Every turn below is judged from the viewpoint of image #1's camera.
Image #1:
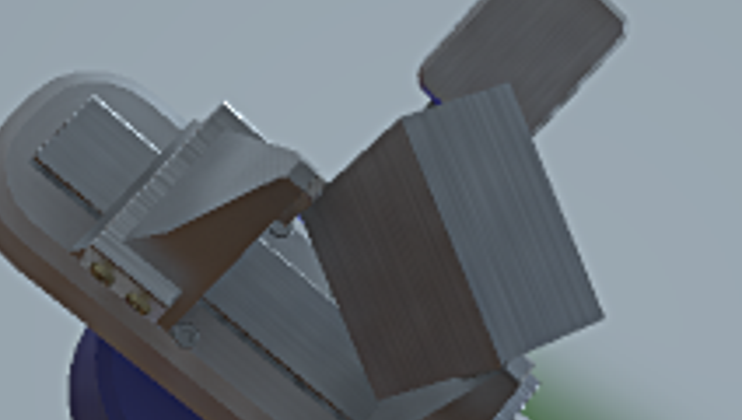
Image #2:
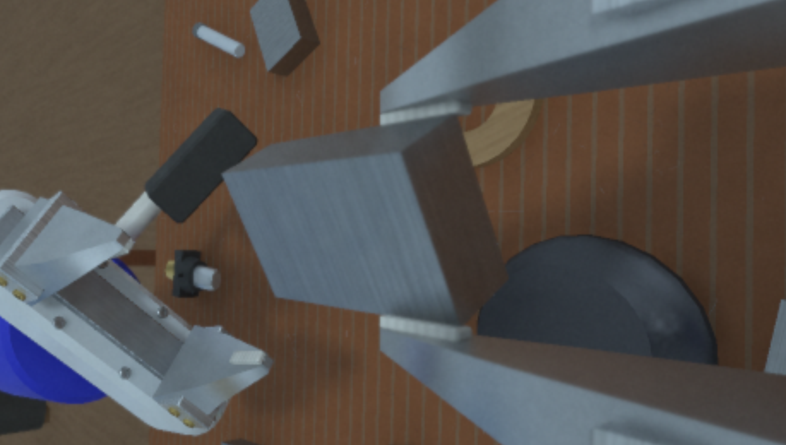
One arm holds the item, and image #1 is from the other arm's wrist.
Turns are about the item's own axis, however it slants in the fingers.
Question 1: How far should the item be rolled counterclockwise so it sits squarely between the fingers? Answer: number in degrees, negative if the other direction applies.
28

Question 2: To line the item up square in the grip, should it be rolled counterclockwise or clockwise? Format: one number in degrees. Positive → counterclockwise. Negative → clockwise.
28
